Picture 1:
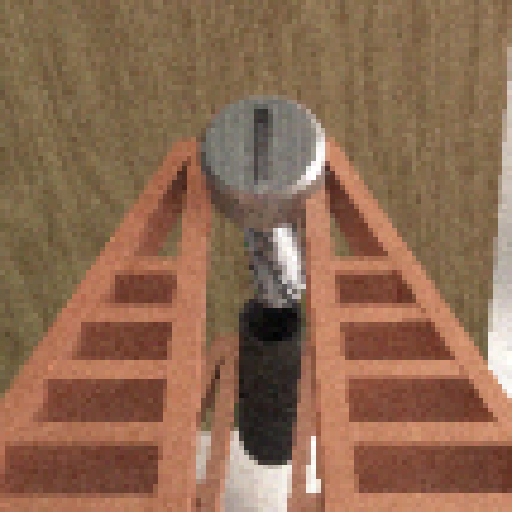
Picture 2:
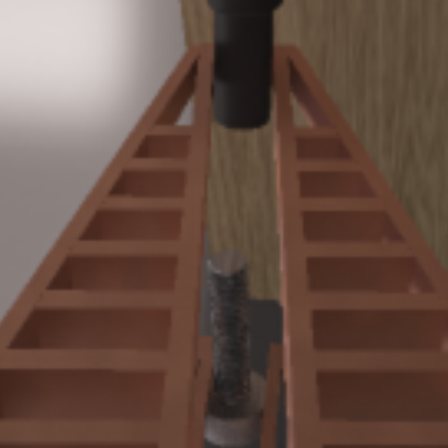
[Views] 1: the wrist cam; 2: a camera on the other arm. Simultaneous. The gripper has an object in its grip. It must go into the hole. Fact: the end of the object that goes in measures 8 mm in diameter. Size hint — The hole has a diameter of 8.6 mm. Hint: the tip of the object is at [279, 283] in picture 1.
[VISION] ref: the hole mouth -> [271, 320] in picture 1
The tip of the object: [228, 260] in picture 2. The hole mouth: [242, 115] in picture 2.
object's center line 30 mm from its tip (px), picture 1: [266, 183]
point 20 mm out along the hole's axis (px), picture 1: [270, 262]
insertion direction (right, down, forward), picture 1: [0.02, 0.58, 0.81]
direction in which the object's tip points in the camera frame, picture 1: [0.06, 0.53, 0.85]
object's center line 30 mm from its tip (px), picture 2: [232, 384]
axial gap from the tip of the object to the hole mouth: 28 mm
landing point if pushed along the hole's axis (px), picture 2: [230, 136]
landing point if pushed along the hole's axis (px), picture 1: [280, 364]

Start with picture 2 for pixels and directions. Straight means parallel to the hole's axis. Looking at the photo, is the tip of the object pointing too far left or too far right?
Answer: It's pointing too far left.

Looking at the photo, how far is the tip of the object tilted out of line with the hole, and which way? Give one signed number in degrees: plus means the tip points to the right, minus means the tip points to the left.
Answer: -2.3°

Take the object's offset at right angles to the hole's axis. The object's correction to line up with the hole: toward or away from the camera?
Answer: Away

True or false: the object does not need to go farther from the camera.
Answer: False

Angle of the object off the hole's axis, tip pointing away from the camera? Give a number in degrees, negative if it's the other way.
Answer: 3.7
